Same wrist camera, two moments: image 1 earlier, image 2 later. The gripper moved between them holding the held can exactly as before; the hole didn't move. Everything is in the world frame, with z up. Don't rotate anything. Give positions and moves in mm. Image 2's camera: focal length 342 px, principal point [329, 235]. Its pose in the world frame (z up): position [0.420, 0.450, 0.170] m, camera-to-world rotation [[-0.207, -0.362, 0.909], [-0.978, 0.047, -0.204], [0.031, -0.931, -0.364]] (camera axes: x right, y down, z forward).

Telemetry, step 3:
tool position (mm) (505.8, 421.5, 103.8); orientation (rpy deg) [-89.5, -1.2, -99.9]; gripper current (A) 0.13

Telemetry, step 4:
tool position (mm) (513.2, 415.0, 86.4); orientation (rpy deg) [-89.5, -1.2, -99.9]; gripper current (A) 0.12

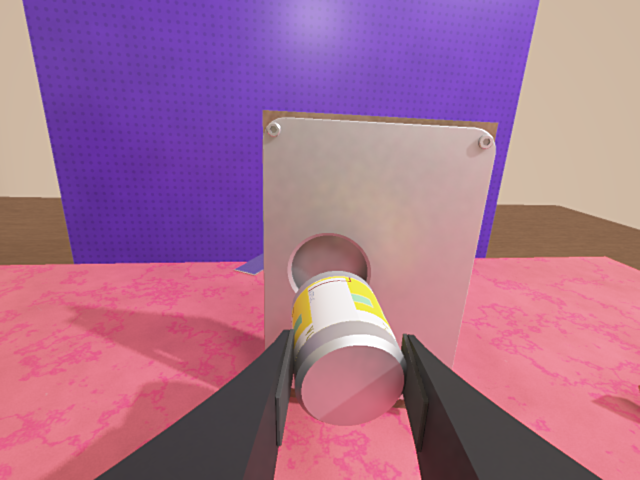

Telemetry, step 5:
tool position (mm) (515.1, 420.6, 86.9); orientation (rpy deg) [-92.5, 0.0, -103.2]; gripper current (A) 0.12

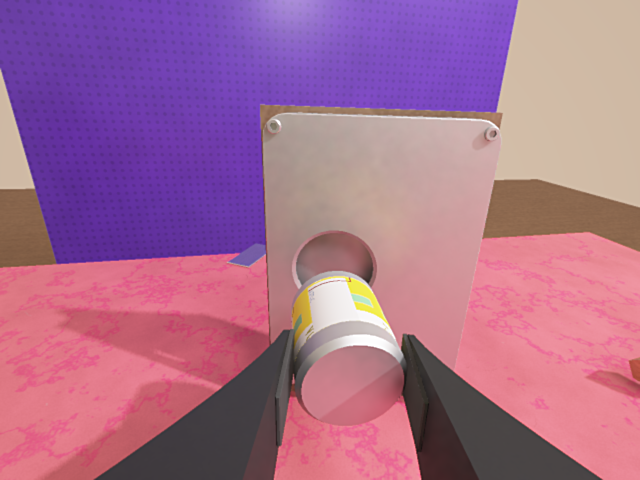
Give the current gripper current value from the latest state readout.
0.12 A
